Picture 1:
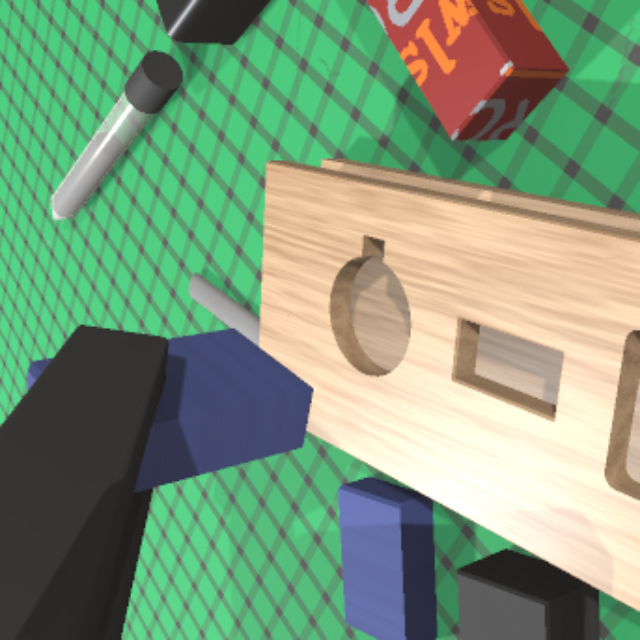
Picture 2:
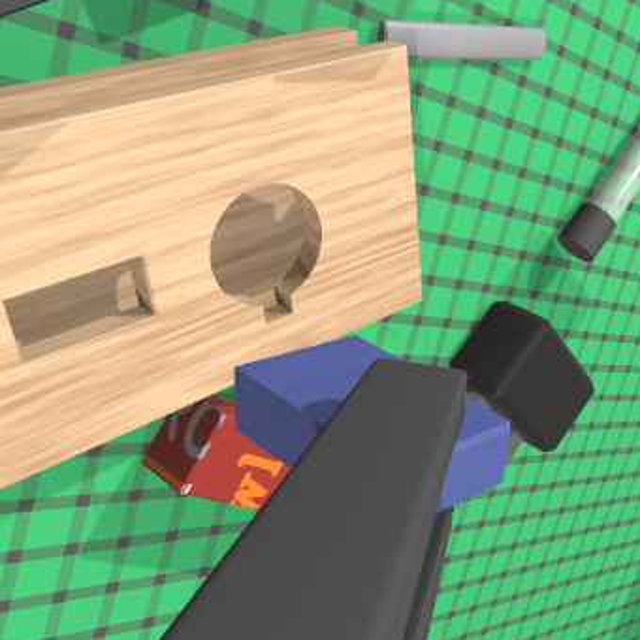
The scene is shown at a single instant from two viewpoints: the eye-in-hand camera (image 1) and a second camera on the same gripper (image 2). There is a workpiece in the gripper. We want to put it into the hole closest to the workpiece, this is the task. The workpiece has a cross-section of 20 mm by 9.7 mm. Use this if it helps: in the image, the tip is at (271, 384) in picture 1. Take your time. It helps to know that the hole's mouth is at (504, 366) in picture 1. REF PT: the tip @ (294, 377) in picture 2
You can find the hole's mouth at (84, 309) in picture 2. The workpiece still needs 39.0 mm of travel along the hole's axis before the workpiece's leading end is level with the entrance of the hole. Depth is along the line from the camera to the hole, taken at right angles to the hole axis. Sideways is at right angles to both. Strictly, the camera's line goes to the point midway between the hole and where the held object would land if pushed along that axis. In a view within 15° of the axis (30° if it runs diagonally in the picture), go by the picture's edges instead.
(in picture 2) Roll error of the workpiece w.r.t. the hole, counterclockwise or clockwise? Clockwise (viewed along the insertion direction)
Clockwise
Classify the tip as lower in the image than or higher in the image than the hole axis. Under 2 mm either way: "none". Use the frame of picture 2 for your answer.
Higher
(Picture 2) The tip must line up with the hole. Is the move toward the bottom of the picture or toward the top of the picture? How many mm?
Down, 8.7 mm
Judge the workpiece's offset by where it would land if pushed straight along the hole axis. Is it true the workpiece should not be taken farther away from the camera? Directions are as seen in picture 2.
Yes
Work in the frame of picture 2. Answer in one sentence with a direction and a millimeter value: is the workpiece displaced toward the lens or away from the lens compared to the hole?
It is displaced 7.1 mm away from the lens.
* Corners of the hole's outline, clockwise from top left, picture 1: (459, 318), (562, 353), (552, 418), (453, 378)
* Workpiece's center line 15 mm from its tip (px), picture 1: (184, 403)
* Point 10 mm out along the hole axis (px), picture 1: (462, 377)
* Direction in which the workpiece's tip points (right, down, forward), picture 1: [0.79, -0.14, 0.60]
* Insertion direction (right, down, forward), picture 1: [0.79, -0.14, 0.60]
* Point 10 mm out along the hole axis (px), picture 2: (116, 332)
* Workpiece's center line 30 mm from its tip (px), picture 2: (435, 466)
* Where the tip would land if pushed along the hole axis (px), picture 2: (152, 289)
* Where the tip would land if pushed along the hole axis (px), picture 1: (454, 345)
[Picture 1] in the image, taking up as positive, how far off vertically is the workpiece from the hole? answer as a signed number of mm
+5.3 mm
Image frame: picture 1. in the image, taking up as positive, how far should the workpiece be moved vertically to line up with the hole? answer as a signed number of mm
-5.3 mm
